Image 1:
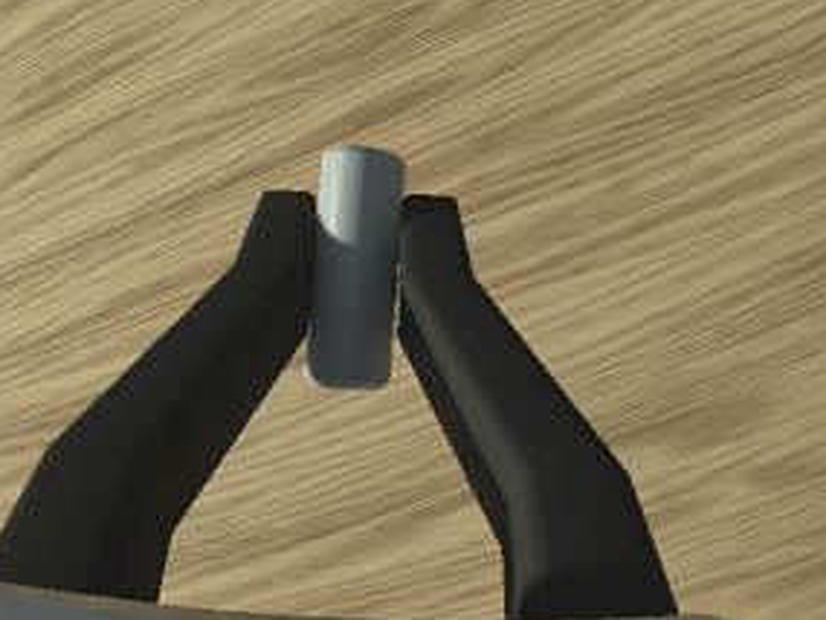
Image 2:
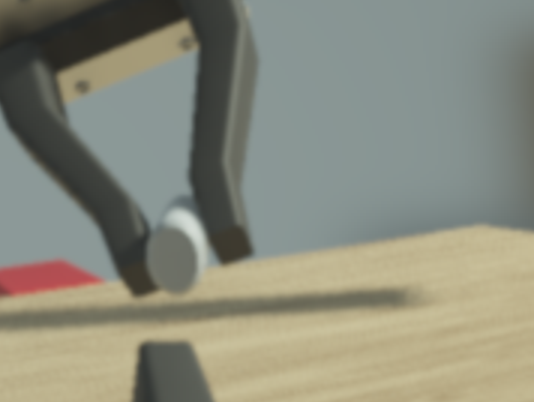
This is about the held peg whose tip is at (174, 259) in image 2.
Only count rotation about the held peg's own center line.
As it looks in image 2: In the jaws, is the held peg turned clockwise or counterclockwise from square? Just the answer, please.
Clockwise

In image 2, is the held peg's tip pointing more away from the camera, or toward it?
Toward

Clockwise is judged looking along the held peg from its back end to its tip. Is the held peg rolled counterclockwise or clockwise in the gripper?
Counterclockwise
